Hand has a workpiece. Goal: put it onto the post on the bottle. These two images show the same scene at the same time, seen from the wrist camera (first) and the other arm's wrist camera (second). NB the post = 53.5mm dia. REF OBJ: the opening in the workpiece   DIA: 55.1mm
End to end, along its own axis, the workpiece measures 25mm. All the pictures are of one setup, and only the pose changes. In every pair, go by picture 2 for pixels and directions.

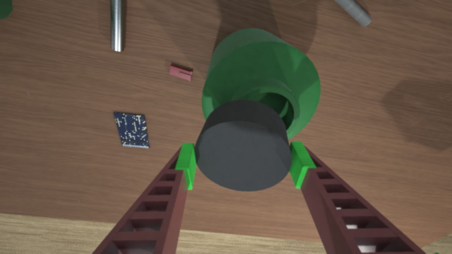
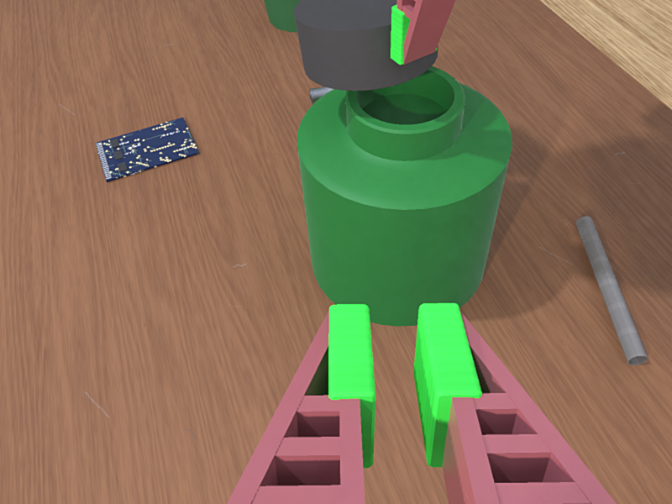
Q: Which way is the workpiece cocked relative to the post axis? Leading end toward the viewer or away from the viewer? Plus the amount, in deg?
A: Toward, 7 degrees
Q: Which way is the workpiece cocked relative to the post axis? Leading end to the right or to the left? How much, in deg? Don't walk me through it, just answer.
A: Right, 6 degrees
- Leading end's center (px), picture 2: (370, 58)
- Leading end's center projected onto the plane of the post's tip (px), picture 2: (370, 81)

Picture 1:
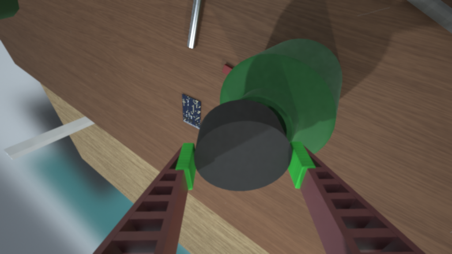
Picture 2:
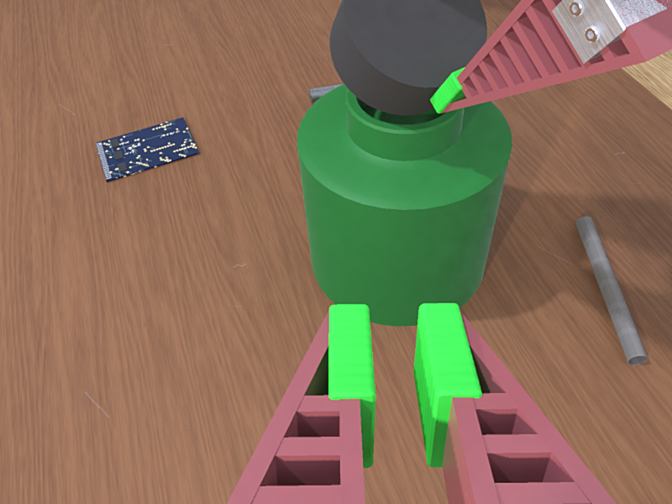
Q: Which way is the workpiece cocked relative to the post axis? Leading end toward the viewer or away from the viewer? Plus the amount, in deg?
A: Away, 27 degrees
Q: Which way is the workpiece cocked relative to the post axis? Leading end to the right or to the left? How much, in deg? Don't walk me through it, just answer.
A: Left, 18 degrees
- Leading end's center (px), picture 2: (396, 51)
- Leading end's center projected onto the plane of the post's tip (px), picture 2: (395, 86)

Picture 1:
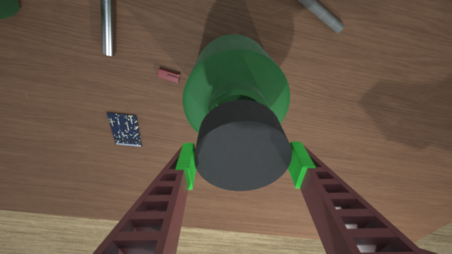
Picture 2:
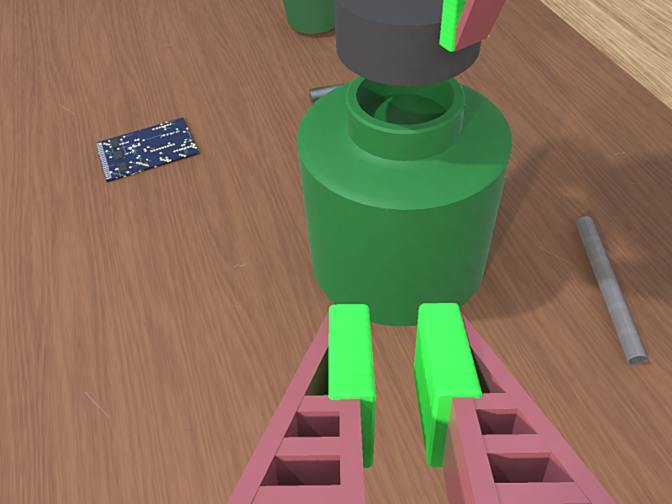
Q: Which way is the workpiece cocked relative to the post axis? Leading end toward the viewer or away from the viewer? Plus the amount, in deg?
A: 0 degrees
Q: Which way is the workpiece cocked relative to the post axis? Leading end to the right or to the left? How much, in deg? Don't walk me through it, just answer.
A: 0 degrees
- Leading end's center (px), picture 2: (407, 44)
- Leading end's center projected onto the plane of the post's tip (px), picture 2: (405, 94)

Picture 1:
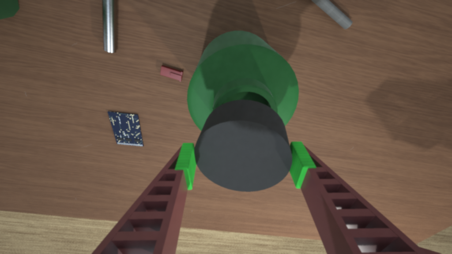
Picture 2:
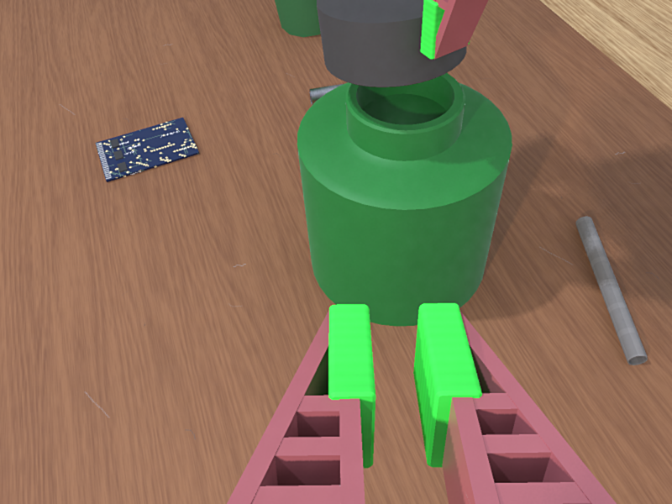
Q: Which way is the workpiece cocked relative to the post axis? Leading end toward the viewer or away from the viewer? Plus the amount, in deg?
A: Toward, 7 degrees
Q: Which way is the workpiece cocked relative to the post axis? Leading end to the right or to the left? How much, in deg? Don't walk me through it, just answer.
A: Right, 5 degrees
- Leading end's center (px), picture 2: (394, 53)
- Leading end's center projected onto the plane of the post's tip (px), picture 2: (393, 94)
